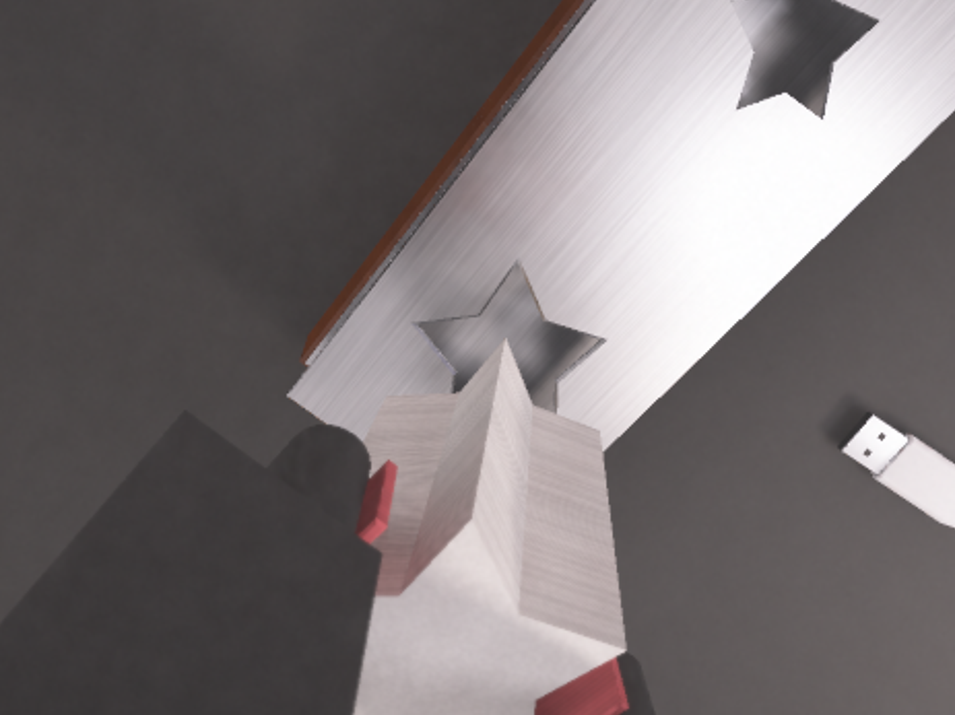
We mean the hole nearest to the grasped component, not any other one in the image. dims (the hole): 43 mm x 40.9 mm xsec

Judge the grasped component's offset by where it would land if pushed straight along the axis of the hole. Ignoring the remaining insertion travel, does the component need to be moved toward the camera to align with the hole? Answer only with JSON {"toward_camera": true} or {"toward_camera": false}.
{"toward_camera": true}

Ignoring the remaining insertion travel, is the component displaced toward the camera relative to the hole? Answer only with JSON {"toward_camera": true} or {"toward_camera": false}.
{"toward_camera": false}

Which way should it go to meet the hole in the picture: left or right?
Right

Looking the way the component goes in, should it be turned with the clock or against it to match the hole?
Against it

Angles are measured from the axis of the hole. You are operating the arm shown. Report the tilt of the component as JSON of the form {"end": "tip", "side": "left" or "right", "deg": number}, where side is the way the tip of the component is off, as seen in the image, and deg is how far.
{"end": "tip", "side": "right", "deg": 6}

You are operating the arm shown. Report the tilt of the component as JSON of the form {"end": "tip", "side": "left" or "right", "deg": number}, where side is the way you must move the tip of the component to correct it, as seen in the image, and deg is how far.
{"end": "tip", "side": "left", "deg": 6}
